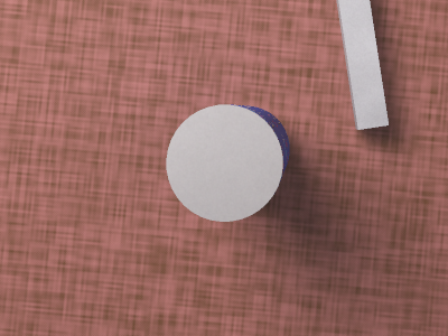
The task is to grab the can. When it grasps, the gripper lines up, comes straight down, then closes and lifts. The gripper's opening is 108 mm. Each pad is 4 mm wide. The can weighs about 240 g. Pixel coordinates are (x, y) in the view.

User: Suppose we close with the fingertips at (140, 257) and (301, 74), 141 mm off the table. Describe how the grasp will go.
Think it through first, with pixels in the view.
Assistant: Way in: clear.
Between the pads: nothing. They close 7 mm short of it.
Answer: The fingers miss it, and close on air.
